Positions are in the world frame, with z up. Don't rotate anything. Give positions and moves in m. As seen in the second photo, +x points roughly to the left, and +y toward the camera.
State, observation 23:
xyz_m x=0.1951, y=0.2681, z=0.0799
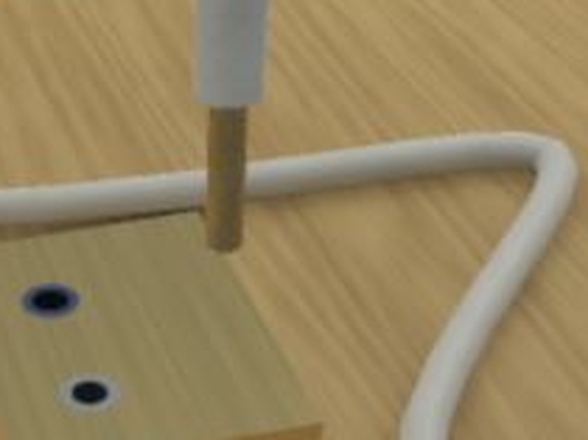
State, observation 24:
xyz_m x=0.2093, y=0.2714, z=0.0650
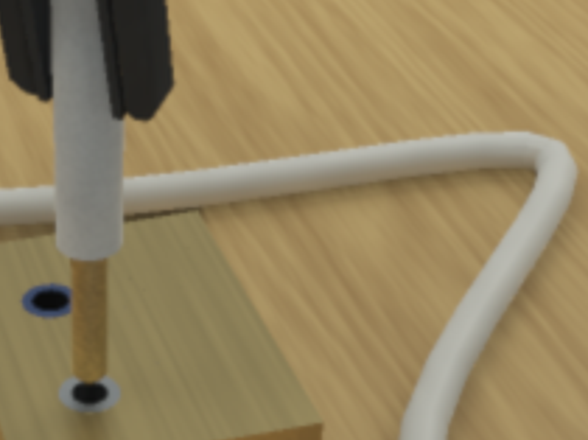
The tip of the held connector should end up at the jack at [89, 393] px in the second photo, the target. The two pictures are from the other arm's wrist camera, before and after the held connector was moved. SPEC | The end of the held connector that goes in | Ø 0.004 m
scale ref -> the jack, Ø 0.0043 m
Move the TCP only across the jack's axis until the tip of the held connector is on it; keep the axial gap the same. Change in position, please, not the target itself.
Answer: x=0.0000, y=0.0000, z=0.0000

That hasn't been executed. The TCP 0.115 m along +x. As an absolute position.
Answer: x=0.3243, y=0.2714, z=0.0650
